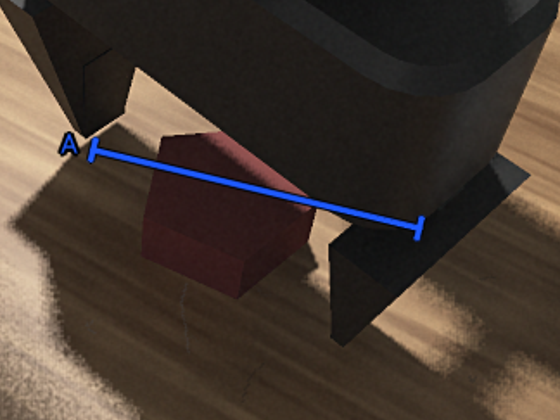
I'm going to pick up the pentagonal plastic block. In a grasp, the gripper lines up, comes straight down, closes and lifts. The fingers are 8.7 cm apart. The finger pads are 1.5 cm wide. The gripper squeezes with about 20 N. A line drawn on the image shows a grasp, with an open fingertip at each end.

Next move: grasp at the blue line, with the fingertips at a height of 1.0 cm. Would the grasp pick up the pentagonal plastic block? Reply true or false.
true
